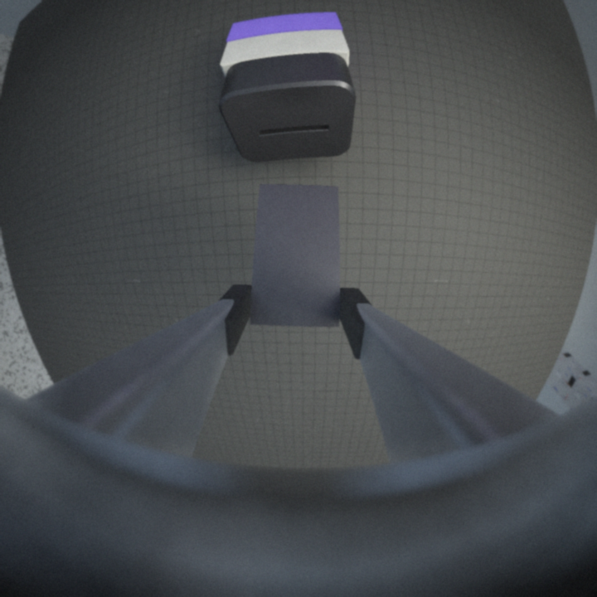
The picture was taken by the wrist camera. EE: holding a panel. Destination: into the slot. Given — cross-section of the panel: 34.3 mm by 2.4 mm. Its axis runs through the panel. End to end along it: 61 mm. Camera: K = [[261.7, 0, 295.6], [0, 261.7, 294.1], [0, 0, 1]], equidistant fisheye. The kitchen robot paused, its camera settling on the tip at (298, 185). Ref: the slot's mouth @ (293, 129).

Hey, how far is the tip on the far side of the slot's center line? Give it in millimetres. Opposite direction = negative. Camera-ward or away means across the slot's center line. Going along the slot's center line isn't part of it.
-0.9
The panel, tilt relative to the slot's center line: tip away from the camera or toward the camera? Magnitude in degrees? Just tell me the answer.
0 degrees
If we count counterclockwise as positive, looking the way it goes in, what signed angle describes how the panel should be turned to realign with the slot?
6°
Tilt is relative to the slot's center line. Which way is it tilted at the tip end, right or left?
right
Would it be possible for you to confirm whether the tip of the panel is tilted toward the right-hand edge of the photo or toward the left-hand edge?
It is tilted toward the right-hand edge.
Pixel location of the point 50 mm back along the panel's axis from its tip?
(295, 299)
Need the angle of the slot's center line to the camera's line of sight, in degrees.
46 degrees
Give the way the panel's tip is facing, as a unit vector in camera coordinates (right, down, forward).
[0.03, -0.99, 0.14]
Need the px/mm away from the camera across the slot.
1.3
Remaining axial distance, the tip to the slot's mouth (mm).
36.1 mm
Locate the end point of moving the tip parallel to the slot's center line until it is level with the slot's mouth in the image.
(296, 128)
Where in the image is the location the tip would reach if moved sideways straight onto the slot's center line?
(294, 186)
